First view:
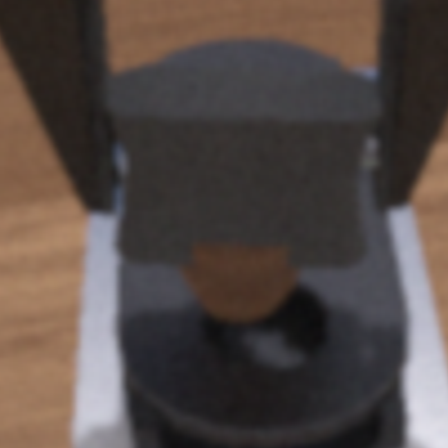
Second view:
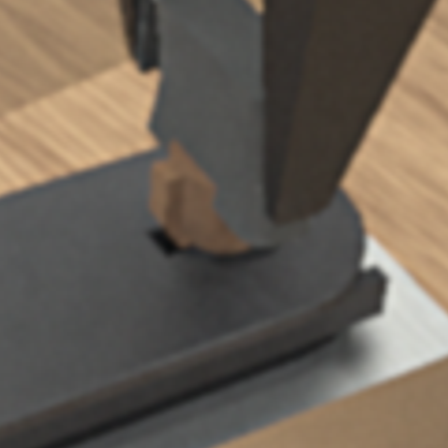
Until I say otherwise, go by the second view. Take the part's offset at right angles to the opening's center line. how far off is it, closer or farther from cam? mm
closer, 4.1 mm

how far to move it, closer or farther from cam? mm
farther, 4.1 mm
